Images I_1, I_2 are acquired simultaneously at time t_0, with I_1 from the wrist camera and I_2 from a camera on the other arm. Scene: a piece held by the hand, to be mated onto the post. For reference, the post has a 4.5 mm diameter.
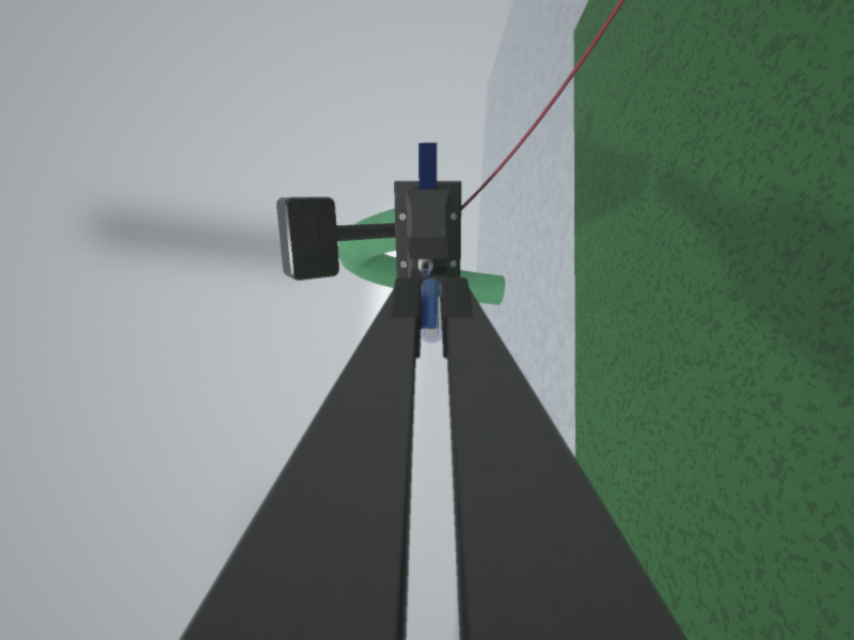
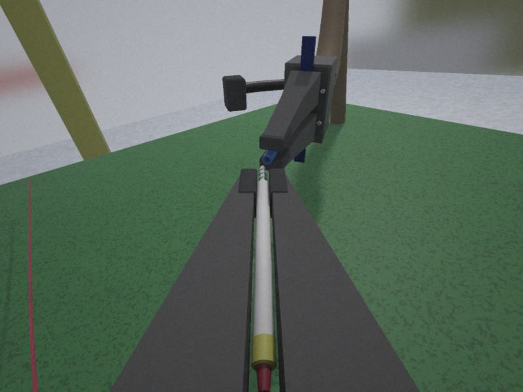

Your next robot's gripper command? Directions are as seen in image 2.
Swing the piece's rear end 18 degrees to the left, pivoting on its leading end. Move the piece 2.7 mm to the left and 2.3 mm nearer to the camera. Then push it straight on.
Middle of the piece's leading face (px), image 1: [431, 286]
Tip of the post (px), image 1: [425, 272]
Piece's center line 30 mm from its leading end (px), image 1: [431, 331]
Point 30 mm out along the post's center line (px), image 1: [425, 286]
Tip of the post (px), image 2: [262, 167]
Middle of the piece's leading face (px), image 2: [266, 159]
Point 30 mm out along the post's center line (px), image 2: [262, 148]
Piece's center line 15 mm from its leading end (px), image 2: [272, 151]
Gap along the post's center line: 15.7 mm
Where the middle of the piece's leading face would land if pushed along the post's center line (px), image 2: [267, 170]
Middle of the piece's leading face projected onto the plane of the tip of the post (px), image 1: [430, 279]
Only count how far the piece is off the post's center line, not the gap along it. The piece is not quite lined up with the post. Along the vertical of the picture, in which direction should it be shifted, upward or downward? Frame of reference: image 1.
Upward
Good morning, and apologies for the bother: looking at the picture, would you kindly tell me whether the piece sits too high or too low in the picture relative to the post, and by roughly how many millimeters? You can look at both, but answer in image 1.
Too low, by 2.8 mm
